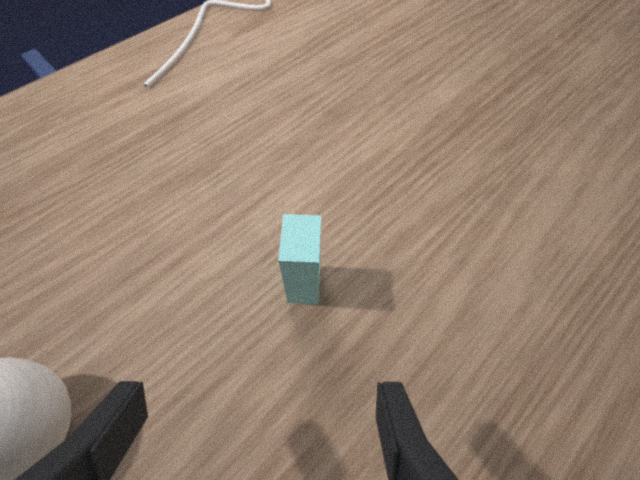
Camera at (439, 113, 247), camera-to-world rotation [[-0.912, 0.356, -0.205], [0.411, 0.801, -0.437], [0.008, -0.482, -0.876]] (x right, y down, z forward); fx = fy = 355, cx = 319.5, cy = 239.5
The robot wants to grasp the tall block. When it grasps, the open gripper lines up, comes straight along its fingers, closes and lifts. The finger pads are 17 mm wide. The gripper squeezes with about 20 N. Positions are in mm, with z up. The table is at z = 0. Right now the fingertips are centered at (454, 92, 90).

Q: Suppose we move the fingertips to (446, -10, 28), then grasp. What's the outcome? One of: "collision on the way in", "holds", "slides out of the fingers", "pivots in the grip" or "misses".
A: collision on the way in

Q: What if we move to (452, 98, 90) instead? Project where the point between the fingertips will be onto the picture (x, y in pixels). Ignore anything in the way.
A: (270, 412)

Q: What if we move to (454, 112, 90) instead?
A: (278, 450)

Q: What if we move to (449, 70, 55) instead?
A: (265, 359)
